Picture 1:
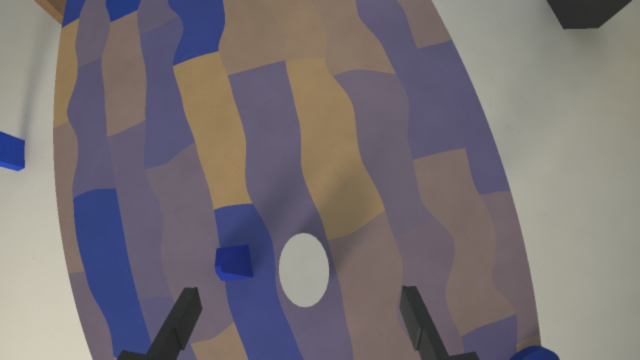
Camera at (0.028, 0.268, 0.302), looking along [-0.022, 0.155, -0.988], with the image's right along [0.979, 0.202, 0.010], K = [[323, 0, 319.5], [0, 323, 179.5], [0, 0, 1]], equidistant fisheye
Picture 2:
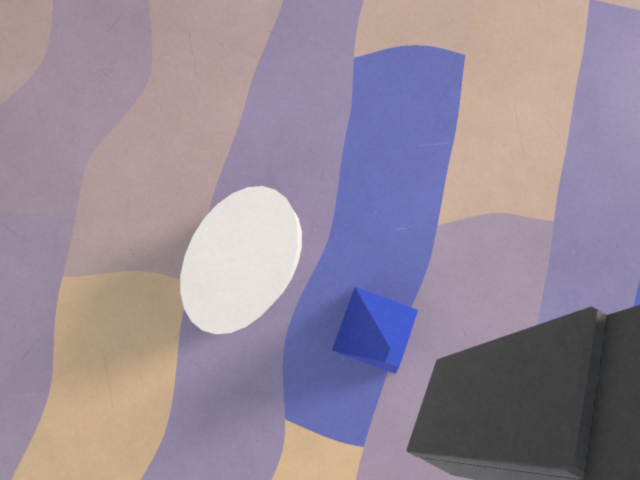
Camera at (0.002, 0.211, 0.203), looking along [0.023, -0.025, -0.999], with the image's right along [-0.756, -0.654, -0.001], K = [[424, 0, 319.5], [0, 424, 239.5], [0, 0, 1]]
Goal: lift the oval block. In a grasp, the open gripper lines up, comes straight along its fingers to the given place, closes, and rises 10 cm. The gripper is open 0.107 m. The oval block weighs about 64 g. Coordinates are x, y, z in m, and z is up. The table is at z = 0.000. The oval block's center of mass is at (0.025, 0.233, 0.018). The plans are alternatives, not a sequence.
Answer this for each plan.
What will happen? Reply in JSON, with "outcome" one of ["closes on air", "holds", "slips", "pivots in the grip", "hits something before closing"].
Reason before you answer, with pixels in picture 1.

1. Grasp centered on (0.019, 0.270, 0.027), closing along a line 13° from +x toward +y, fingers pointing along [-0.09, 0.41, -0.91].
Open fingertips: (244, 226) and (368, 224)
Their height above the table: 0.027 m
Way in: clear.
The fingers overlap it by 0.012 m from their tips.
They meet a corner or a slope.
That's too steep for friction to hold.
Answer: {"outcome": "slips"}

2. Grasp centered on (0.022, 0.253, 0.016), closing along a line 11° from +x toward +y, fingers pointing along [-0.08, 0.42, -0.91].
Open fingertips: (246, 243) and (366, 245)
Their height above the table: 0.016 m
Way in: a finger hits the pyramid at (234, 261).
Answer: {"outcome": "hits something before closing"}

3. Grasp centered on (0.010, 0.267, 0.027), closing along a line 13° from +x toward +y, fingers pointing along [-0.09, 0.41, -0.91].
Open fingertips: (234, 227) and (358, 225)
Their height above the table: 0.027 m
Way in: clear.
The fingers overlap it by 0.012 m from their tips.
They meet a corner or a slope.
That's too steep for friction to hold.
Answer: {"outcome": "slips"}

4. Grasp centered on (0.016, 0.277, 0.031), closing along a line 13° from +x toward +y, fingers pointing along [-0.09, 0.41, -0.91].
Open fingertips: (241, 217) and (367, 215)
Their height above the table: 0.031 m
Way in: clear.
Between the pads: nothing. They close 0.003 m to the side of it.
Answer: {"outcome": "closes on air"}

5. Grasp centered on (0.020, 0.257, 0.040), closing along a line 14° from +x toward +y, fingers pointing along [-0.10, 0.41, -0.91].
Open fingertips: (239, 242) and (369, 238)
Their height above the table: 0.040 m
Way in: clear.
Between the pads: nothing. They close 0.002 m short of it.
Answer: {"outcome": "closes on air"}

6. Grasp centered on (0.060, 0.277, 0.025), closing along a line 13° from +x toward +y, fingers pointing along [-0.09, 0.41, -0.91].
Open fingertips: (291, 228) and (414, 225)
Their height above the table: 0.025 m
Way in: a finger hits the oval block at (289, 243).
Answer: {"outcome": "hits something before closing"}
